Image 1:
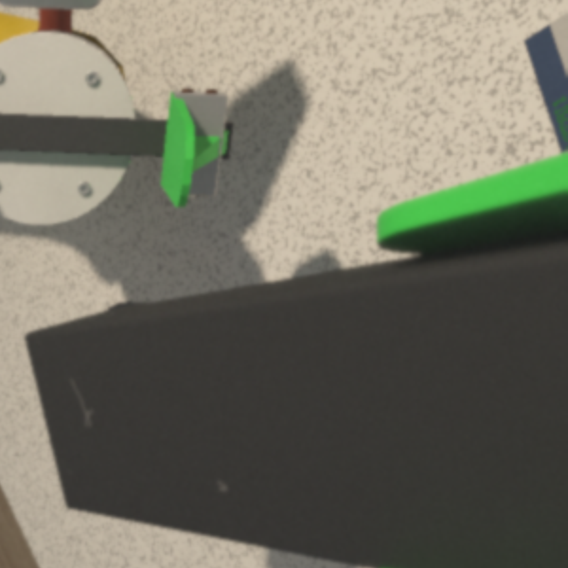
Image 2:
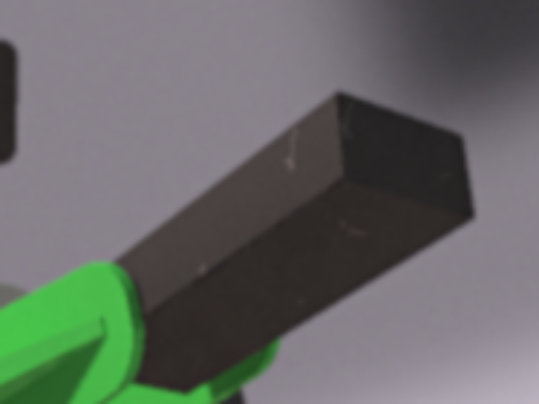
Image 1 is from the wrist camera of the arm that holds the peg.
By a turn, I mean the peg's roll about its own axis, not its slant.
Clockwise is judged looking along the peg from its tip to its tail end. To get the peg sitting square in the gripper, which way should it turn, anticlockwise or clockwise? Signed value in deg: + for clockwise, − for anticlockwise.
-16
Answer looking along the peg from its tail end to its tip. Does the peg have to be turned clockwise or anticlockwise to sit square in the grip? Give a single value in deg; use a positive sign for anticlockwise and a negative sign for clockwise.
-16
